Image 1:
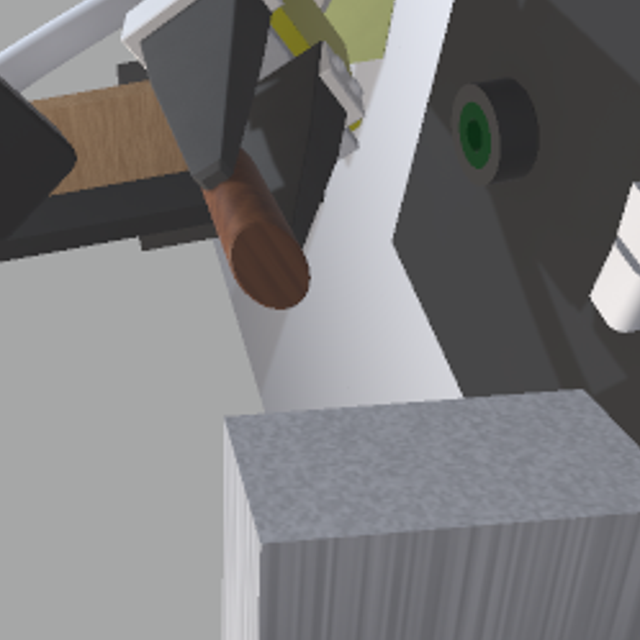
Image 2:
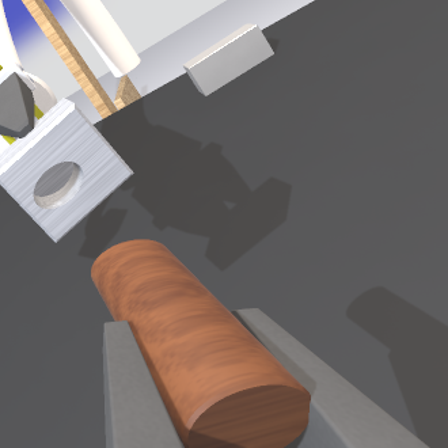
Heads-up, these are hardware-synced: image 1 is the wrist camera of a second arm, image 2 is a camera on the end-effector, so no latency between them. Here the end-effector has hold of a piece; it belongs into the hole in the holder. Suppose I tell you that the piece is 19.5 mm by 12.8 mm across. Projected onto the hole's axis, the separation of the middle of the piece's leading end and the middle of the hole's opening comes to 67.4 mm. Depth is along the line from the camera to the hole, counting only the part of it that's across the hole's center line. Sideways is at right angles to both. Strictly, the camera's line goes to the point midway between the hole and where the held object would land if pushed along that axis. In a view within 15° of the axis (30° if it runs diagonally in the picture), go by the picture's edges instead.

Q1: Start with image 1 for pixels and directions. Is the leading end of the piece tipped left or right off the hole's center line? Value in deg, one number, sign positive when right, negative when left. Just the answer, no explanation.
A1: -1.1
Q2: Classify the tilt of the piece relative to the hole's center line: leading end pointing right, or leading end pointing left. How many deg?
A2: left, 1.1°
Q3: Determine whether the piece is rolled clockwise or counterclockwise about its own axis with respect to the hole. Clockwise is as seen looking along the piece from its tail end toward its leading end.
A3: clockwise
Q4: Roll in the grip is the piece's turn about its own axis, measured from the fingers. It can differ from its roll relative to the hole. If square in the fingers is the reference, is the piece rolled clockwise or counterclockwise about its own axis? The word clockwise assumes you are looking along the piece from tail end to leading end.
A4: counterclockwise
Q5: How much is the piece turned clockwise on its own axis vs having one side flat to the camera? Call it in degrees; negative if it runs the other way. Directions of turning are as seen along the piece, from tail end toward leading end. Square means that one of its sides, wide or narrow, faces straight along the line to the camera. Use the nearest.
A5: 8.8
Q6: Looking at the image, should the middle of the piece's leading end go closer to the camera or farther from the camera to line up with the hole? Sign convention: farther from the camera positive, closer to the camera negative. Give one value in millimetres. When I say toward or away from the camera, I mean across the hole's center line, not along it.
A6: -2.5
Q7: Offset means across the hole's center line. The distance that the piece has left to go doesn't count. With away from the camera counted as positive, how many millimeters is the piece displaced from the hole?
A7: 2.5 mm
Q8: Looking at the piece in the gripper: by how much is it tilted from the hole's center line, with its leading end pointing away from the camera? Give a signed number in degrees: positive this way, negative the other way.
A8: 0.6
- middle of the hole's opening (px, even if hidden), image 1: (396, 515)
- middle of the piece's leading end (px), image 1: (270, 268)
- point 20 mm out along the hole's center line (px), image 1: (343, 409)
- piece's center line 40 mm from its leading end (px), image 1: (233, 186)
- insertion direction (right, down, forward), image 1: [0.07, 0.43, -0.90]
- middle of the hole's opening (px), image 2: (58, 185)
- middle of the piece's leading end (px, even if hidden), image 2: (130, 265)
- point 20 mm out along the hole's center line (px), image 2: (71, 202)
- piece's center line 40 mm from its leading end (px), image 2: (227, 393)
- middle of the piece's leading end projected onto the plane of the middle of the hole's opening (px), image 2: (64, 182)
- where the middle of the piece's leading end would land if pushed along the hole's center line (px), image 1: (402, 531)
